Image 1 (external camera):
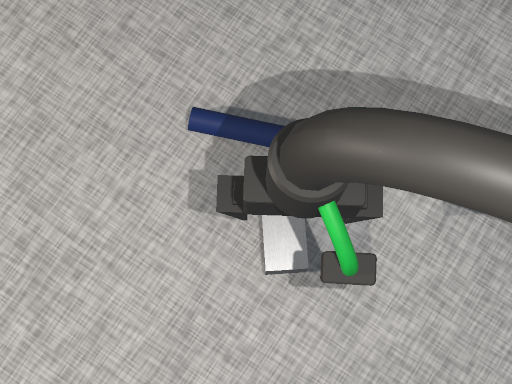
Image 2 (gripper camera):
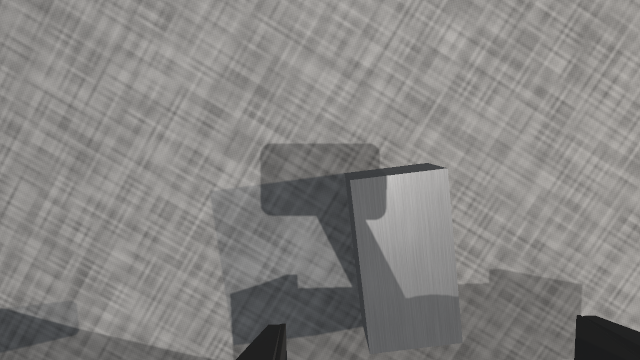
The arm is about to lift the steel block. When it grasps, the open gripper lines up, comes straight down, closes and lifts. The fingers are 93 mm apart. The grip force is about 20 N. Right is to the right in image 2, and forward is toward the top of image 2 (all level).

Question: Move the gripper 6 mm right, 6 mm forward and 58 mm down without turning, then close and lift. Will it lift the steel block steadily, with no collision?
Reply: No.
